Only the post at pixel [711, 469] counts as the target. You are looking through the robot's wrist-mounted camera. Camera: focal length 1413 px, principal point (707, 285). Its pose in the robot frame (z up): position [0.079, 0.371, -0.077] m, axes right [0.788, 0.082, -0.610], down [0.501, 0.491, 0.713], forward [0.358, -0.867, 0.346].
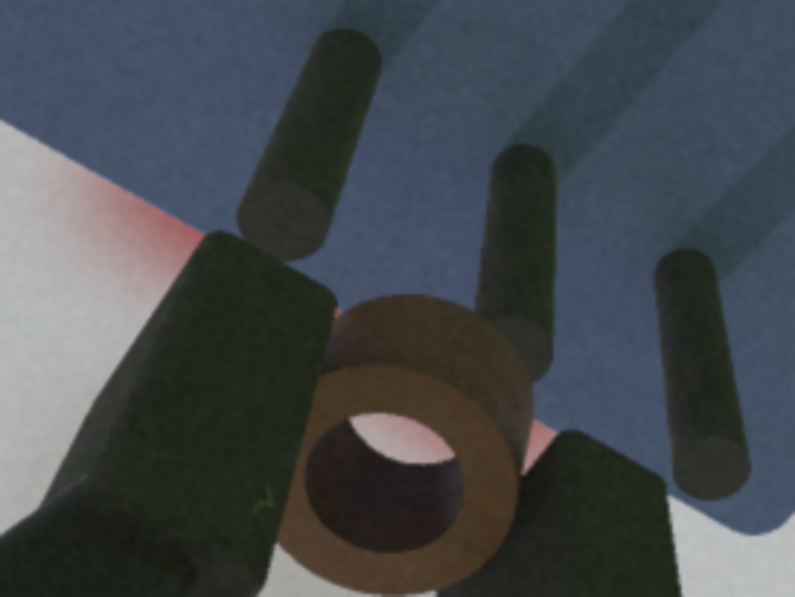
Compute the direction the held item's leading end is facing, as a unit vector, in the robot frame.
[0.13, -0.99, 0.06]
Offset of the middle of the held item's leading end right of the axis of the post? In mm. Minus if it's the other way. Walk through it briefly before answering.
Leading end at (416, 401), post at (711, 469)
Gap along the axis ≈ 11.9 mm
Pushed straight on, it lands at (430, 320)
Its miss has a component of 280.1 px left
Scale that way ≈ 11.66 px/mm
Offset = 280.1 / 11.66 = 24.0 mm
Answer: -24.0
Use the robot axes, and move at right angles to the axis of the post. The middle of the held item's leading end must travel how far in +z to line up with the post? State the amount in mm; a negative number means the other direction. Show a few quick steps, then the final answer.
Move right ≈ 24.0 mm, along [0.82, 0.00, -0.58]
Move away from the camera ≈ 15.7 mm, along [0.58, 0.00, 0.82]
z: 24.0 × -0.58 + 15.7 × 0.82 = -1.0 mm
Answer: -1.0
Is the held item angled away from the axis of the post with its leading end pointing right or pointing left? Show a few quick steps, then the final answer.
Leading end at (416, 401)
10 mm back along its center line: (391, 466)
If it were straight, that would be at (402, 482)
The difference has a component of 10.3 px left
At about 14.72 px/mm, that's 10.3 / 14.72 = 0.7 mm
Its tail end leans asin(0.7 / 10) = 4° that way, so its leading end points right
Answer: Right
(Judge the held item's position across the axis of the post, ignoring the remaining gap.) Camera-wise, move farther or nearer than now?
Farther
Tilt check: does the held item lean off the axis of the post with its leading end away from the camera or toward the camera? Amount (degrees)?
Away, 7°
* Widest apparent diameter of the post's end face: 79 px
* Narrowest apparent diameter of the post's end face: 63 px
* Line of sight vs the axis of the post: 37°
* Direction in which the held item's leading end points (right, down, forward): [-0.02, -0.38, 0.93]
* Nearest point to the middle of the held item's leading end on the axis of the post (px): (723, 556)
